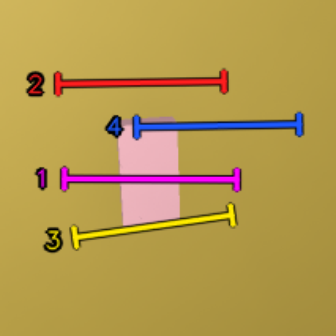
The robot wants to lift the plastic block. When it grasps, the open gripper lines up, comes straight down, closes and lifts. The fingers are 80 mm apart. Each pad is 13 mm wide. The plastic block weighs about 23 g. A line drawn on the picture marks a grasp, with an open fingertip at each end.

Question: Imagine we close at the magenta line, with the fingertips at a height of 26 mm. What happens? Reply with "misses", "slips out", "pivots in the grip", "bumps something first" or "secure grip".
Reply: misses
